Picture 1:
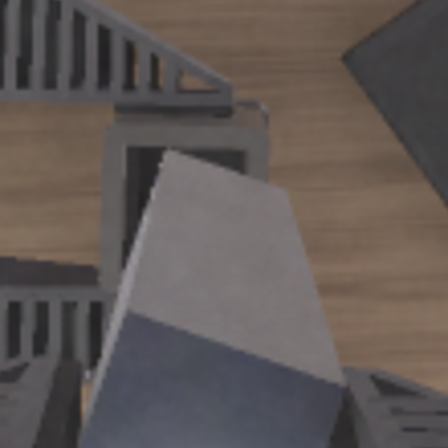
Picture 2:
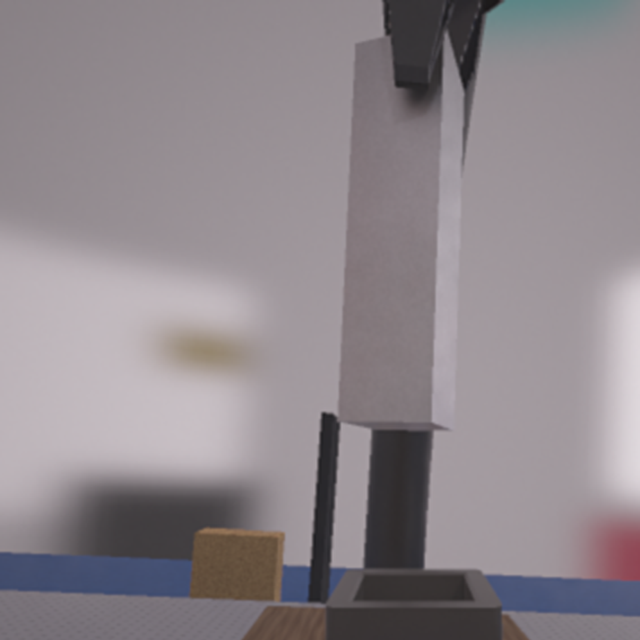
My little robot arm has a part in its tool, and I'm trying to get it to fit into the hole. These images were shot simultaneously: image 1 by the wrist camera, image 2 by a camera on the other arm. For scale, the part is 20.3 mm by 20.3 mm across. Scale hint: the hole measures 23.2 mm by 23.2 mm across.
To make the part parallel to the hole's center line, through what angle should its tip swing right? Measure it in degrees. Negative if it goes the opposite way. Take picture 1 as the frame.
1
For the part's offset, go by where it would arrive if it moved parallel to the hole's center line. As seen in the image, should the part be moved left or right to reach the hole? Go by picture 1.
Left
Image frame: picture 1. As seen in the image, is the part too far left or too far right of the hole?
Too far right
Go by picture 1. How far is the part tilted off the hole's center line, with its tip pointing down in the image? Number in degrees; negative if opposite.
-2
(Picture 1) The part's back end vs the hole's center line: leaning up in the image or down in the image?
Down
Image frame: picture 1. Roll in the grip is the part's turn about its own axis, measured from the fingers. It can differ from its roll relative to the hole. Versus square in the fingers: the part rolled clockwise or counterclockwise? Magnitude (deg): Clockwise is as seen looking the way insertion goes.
Clockwise, 17°
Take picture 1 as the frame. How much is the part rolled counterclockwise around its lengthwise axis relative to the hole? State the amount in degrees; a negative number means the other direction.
-17
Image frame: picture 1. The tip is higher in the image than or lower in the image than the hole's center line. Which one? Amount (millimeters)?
Higher, 3.1 mm
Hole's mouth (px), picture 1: (184, 210)
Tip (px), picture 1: (206, 229)
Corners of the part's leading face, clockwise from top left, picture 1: (166, 148), (286, 189), (245, 310), (126, 268)
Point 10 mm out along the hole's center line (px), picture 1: (182, 220)
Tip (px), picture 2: (399, 426)
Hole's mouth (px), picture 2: (413, 585)
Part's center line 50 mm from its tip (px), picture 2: (407, 208)
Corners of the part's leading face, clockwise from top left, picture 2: (337, 421), (431, 422), (454, 430), (373, 429)
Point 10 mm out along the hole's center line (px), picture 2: (413, 536)
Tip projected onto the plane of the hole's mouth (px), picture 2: (398, 580)
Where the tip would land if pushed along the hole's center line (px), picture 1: (209, 193)
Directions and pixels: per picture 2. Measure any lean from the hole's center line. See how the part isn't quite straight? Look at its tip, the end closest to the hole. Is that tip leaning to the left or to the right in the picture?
Left
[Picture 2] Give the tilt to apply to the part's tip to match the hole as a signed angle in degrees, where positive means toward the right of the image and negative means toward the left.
+2°
